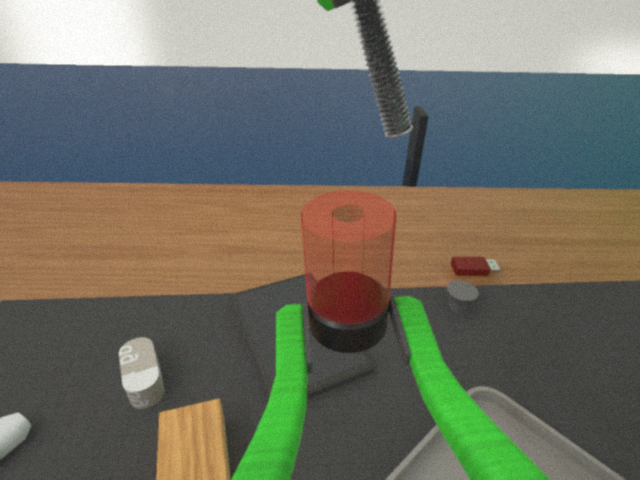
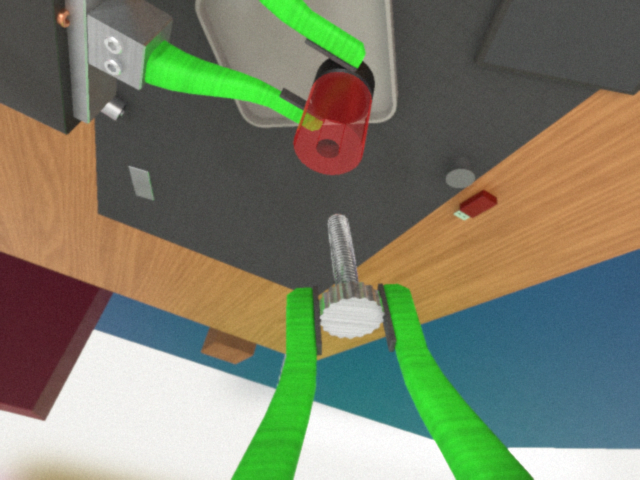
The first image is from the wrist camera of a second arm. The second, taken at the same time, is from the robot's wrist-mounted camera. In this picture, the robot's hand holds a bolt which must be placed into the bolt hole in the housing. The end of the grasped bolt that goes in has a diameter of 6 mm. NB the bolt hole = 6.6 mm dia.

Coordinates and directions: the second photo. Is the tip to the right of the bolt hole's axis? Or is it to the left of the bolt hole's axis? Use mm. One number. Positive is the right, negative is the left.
7
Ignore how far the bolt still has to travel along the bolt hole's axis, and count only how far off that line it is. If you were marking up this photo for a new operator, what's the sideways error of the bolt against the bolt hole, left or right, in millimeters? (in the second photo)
Right, 7 mm
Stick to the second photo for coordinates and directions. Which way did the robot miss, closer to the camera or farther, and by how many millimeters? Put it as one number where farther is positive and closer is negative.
+15 mm
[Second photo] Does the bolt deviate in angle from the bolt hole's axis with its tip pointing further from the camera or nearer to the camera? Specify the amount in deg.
14° further
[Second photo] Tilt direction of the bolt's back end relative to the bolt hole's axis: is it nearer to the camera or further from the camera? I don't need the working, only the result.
Nearer
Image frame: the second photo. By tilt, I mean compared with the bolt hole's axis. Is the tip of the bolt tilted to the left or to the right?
The tip is tilted to the left.
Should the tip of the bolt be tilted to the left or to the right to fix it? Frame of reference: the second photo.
The tip should be tilted to the right.
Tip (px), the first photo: (399, 132)
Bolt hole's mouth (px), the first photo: (348, 213)
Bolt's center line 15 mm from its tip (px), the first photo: (379, 58)
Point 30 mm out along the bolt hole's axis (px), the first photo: (348, 51)
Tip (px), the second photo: (337, 221)
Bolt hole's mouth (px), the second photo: (328, 148)
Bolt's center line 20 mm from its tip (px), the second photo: (345, 271)
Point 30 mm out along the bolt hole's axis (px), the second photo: (305, 235)
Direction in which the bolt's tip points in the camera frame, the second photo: [-0.06, -0.65, 0.75]
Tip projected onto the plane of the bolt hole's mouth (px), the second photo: (343, 192)
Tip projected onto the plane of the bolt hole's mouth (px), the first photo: (395, 182)
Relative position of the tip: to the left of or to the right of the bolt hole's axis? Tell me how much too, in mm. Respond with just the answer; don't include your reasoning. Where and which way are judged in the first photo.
10 mm right
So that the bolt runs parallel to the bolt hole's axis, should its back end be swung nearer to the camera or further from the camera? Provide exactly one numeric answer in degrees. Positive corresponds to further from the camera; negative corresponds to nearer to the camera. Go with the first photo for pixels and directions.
-3
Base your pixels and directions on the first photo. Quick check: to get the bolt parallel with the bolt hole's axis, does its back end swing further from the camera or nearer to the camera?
Nearer
